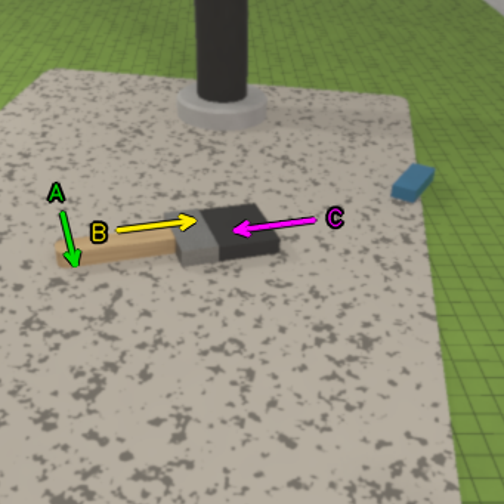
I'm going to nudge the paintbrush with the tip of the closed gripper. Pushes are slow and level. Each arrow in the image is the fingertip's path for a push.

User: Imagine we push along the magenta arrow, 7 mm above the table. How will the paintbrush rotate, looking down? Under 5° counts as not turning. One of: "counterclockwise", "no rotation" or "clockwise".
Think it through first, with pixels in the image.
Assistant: The push goes from [313, 220] to [236, 230].
In the image, it goes mostly left.
The center of mass is at [186, 237].
The push's line passes through the center of mass.
Pushing left, through the center of mass, slides it with almost no turn.
Answer: no rotation
